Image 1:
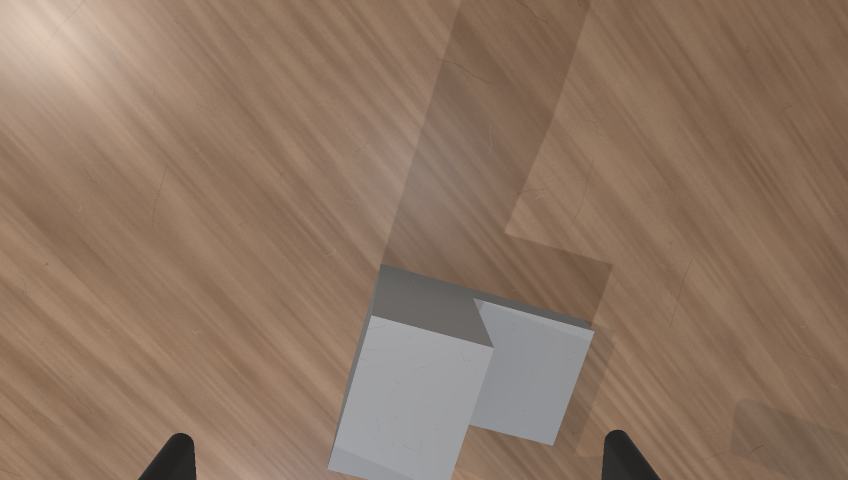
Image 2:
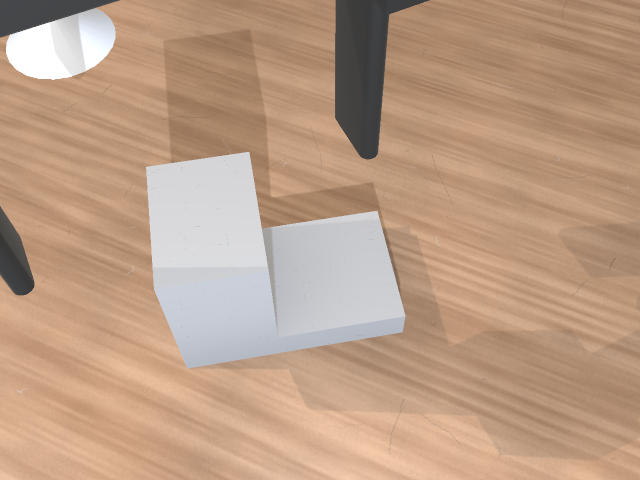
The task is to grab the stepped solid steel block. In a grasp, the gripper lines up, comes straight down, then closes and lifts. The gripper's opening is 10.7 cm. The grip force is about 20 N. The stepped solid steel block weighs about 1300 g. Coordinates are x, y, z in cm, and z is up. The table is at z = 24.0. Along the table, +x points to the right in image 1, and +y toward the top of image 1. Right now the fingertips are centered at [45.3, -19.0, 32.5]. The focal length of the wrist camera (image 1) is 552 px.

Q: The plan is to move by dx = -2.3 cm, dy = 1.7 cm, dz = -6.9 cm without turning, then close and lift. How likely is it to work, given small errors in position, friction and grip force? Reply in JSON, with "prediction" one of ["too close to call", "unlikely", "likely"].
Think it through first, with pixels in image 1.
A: Open fingertips: [199, 321] and [480, 321]
Their height above the table: 1.6 cm
Way in: clear.
The fingers overlap it by 4.9 cm from their tips.
Width at the pads: 3.7 cm
Once gripped, the pads press on it head-on.
Weight: about 1300 g
Center of mass: [434, 365], 1.6 cm horizontally from the middle of where it's gripped
The pads can hold that.
Answer: {"prediction": "likely"}
